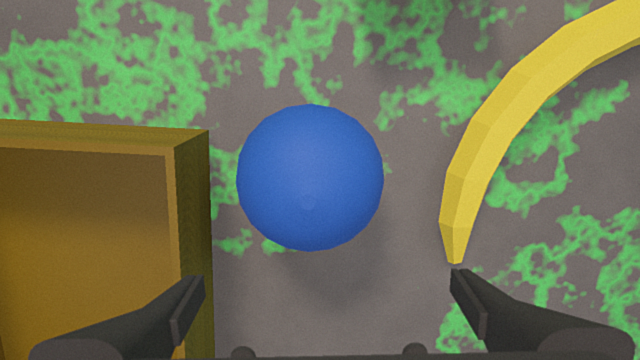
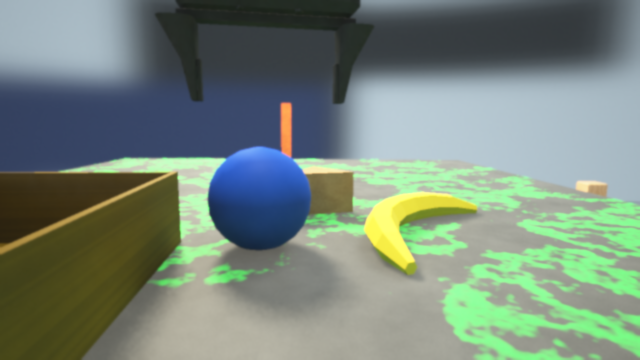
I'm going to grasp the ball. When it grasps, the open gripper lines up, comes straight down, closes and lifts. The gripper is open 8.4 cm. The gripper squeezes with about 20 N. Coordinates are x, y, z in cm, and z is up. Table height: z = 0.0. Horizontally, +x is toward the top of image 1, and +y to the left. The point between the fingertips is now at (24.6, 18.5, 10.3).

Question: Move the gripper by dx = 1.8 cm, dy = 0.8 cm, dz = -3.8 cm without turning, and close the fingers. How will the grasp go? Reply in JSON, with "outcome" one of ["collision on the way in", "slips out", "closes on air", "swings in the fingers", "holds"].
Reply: {"outcome": "slips out"}

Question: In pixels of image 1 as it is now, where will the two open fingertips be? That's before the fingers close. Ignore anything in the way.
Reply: (209, 199) and (406, 194)

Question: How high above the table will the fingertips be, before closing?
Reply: 6.5 cm
